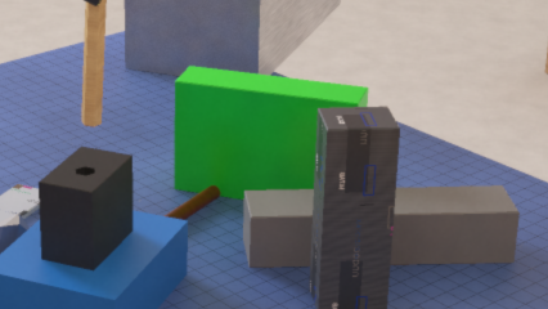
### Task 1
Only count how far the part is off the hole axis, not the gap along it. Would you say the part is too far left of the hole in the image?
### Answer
No
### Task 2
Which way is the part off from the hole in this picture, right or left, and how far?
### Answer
Right, 3.1 mm
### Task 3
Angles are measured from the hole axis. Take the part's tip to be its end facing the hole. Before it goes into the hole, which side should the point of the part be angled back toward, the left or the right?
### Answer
It should be angled back toward the right.
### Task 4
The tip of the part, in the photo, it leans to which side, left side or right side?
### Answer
left
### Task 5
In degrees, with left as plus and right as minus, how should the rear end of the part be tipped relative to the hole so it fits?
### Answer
+3°
